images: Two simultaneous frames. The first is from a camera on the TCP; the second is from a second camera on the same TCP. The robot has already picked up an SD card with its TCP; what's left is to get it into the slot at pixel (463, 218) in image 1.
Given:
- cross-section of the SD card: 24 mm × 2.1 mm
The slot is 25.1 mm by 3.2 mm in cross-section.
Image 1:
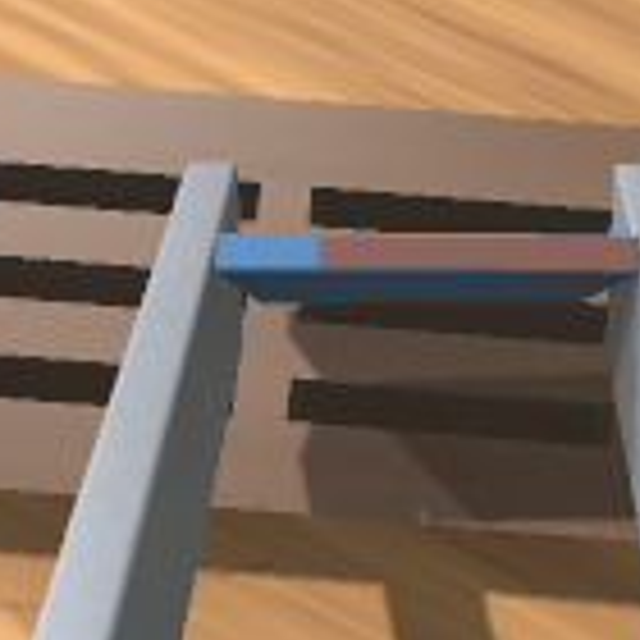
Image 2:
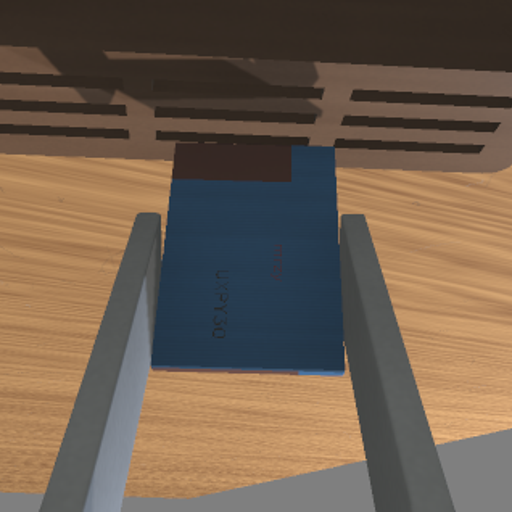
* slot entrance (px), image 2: (232, 138)
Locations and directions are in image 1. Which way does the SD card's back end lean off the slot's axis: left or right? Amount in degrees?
right, 1.3°
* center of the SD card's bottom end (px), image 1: (418, 289)
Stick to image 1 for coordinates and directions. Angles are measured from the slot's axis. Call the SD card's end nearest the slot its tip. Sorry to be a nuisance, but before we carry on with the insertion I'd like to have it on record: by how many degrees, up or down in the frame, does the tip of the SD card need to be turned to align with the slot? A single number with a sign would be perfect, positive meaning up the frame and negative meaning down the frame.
-1.7°
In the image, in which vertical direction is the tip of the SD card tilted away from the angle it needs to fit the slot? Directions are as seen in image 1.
Up
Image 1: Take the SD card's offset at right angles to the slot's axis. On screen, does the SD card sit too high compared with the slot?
No
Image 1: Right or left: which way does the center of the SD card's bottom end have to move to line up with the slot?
right
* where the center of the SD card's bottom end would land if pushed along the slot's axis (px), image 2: (255, 120)
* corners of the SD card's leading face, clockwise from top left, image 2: (175, 141), (334, 145), (333, 152), (176, 148)
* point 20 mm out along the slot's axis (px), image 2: (229, 259)
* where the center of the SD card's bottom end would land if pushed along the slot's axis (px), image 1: (418, 295)
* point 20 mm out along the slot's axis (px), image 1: (471, 177)
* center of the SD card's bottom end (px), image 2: (255, 147)
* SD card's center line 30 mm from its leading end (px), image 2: (248, 354)
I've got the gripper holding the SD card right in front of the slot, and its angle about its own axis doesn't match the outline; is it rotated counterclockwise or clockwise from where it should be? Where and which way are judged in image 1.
It's rotated 4.2° counterclockwise from where it should be.
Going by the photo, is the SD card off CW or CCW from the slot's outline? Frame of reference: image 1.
It's off 4.2° CCW.
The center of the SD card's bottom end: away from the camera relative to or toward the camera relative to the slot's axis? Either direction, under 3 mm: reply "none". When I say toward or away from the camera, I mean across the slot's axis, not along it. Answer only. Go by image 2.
toward
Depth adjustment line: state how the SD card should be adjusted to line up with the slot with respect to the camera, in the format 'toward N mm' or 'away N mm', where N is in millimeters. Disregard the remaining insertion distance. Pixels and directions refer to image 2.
away 6.0 mm
